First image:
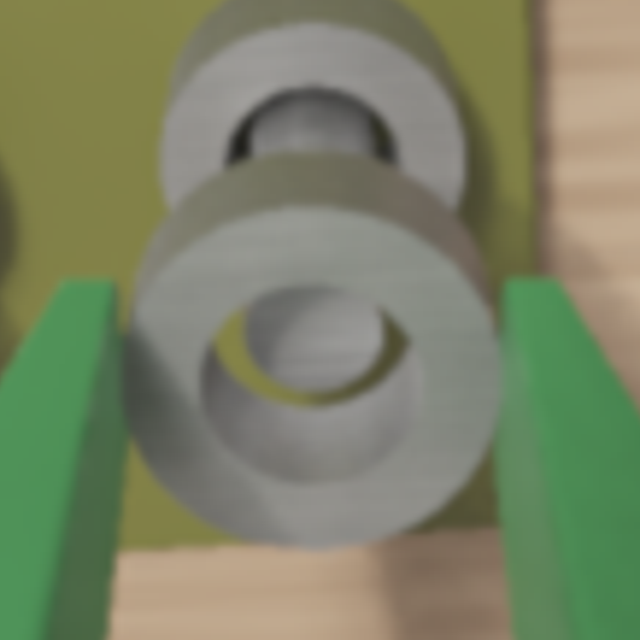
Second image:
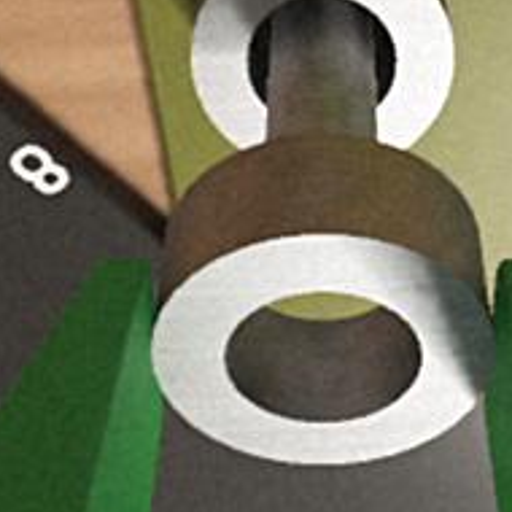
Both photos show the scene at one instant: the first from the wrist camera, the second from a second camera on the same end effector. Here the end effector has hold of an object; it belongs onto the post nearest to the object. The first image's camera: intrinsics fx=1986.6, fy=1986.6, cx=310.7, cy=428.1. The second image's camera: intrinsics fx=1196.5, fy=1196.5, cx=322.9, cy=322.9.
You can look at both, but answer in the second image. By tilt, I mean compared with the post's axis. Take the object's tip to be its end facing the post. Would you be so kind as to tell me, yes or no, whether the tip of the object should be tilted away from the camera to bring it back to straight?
Yes
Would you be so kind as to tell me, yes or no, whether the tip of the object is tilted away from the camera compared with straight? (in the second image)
No
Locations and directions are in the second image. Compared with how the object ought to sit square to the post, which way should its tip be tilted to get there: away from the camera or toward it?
Away from the camera
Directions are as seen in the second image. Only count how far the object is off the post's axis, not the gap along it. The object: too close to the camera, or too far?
Too far
